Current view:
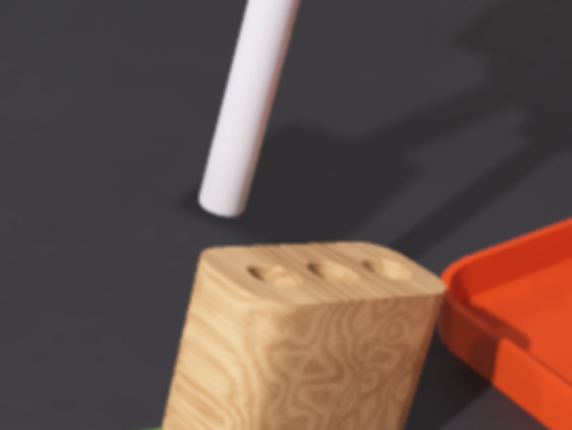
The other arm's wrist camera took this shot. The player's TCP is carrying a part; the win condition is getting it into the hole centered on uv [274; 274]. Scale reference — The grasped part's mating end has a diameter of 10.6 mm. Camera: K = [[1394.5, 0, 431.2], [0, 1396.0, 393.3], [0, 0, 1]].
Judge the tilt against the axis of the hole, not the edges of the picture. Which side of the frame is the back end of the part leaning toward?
Right

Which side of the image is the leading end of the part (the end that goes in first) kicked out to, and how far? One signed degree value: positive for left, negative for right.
2°

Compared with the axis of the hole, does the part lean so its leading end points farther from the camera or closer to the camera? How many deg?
1° farther

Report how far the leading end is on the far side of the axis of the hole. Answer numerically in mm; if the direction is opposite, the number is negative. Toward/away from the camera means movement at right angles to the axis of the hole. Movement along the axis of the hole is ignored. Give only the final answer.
32
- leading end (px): (220, 207)
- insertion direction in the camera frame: [-0.27, 0.88, 0.39]
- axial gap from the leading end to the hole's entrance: 2 mm
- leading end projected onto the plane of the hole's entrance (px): (219, 214)
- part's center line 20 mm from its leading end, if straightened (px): (239, 126)
